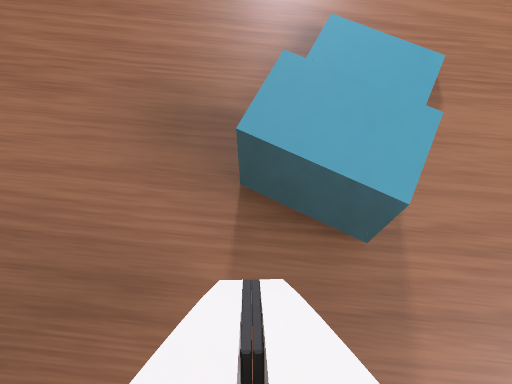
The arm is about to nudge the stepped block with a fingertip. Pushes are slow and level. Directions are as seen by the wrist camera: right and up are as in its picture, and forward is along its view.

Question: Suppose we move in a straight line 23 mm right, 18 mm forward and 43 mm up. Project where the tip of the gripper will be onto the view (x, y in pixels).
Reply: [320, 163]

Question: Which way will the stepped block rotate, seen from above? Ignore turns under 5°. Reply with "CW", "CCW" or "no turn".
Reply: no turn

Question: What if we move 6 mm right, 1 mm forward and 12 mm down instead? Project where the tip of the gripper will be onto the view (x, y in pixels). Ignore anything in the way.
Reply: [271, 346]

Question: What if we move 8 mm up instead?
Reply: [252, 277]
